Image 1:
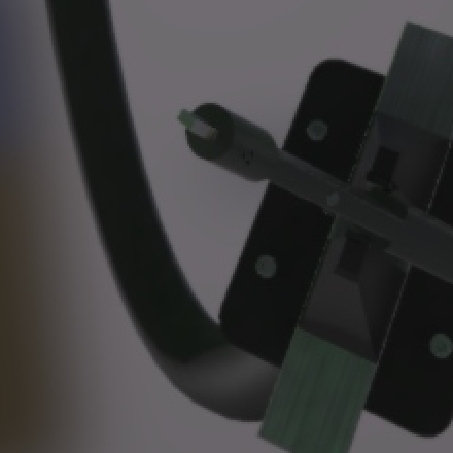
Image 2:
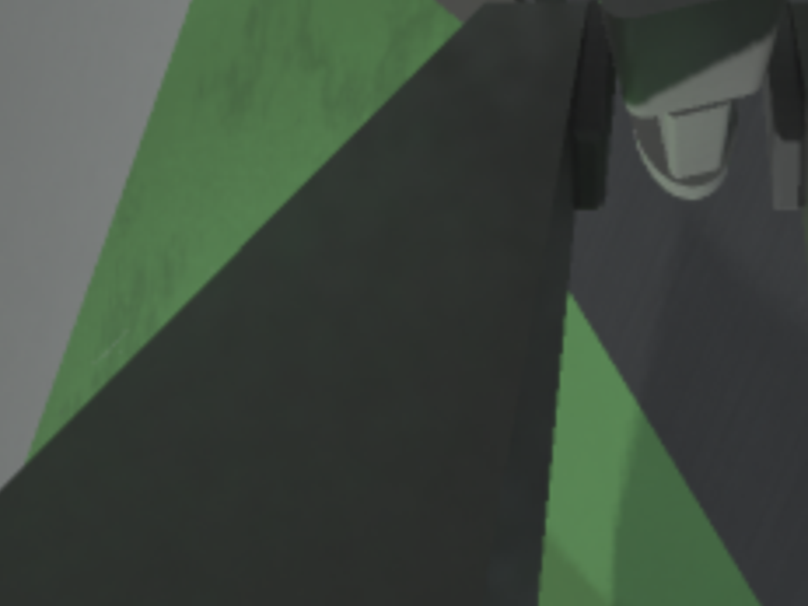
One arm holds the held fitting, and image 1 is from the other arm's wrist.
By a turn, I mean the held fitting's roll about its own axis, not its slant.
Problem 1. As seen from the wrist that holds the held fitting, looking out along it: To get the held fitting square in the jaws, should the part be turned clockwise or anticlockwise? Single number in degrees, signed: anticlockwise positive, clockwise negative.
-13
